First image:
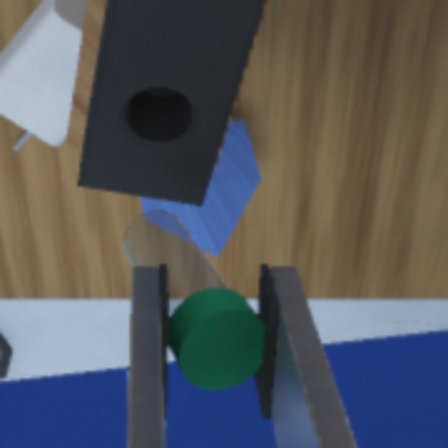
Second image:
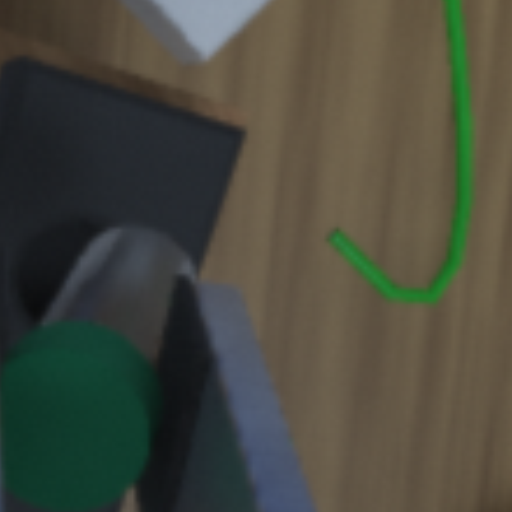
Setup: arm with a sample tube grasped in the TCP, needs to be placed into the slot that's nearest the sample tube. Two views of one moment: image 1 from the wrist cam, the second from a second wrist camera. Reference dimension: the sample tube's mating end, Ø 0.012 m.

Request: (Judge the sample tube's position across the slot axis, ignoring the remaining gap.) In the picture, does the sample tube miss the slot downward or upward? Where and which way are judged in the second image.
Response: It misses upward in the picture.

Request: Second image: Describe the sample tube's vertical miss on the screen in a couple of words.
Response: Too far up

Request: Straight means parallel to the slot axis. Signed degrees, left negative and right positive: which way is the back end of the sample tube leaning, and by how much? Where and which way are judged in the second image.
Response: -20°

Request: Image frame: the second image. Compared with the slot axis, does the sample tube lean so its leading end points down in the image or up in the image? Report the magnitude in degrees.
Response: 14° up

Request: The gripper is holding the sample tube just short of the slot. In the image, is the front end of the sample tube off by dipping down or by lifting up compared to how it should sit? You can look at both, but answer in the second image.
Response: up
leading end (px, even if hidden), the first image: (152, 237)
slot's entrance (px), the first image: (159, 118)
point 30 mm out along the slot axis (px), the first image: (153, 219)
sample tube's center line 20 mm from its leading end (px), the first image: (185, 289)
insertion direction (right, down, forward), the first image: [0.06, -0.76, 0.65]
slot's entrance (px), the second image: (77, 280)
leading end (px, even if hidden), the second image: (136, 280)
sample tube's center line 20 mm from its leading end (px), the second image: (102, 349)
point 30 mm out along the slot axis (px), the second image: (128, 299)
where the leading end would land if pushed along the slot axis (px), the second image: (80, 262)
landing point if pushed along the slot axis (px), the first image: (158, 127)

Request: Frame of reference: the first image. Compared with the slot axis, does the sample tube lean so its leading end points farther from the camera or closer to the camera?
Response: farther

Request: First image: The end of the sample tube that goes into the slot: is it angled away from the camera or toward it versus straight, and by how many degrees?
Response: Away from the camera, 18°
